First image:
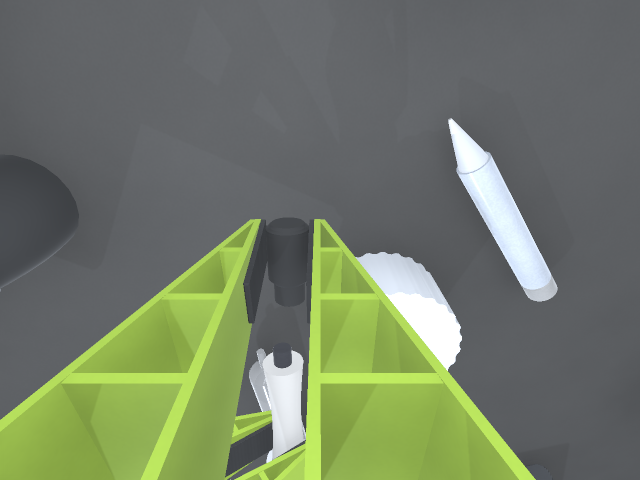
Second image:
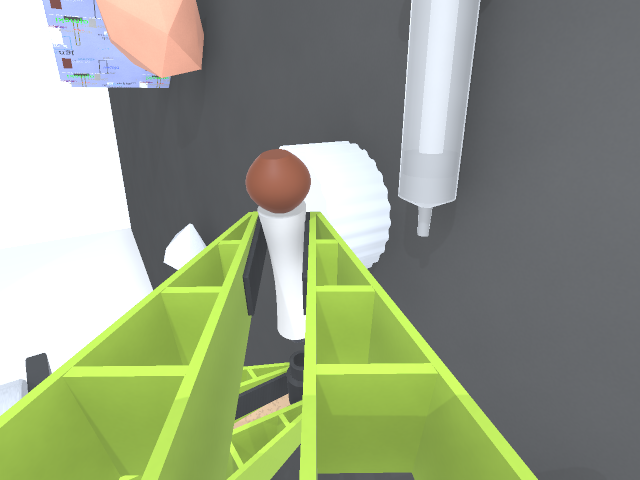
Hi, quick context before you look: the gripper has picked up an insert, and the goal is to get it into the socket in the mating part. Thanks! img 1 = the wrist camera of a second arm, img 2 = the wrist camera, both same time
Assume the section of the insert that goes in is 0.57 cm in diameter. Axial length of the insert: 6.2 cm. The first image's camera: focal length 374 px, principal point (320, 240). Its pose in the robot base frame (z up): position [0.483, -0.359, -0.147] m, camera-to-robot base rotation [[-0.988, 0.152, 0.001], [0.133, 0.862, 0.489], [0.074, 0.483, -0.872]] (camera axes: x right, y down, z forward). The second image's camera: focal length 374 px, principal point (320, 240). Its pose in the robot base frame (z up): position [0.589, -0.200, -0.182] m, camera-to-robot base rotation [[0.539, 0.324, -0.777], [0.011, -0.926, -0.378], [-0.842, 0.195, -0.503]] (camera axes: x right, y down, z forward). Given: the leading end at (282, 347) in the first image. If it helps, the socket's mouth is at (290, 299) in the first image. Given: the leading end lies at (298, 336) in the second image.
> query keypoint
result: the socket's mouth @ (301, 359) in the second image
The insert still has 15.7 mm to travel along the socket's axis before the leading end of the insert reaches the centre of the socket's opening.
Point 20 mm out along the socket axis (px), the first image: (291, 354)

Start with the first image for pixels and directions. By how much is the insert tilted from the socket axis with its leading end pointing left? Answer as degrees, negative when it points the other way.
1
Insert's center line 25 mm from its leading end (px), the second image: (290, 276)

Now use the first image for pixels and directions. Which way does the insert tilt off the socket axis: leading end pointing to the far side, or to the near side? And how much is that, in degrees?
Far side, 2 degrees

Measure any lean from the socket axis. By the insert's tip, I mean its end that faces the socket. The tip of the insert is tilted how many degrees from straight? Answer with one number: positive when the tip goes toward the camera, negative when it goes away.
-2°

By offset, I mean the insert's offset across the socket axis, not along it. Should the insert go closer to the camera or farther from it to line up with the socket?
Farther

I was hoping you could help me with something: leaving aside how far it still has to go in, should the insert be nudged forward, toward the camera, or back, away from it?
back
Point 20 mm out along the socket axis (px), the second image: (299, 319)

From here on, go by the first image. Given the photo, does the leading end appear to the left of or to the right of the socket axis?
Left

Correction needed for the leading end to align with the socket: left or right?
Right
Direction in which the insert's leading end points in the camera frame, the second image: [0.06, 0.84, 0.54]
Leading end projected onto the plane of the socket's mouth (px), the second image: (300, 367)
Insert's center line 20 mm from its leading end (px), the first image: (285, 399)
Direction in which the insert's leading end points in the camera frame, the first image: [-0.02, -0.94, -0.34]
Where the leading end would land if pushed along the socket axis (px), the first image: (279, 303)

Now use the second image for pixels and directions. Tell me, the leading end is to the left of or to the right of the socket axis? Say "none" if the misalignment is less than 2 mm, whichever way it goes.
none
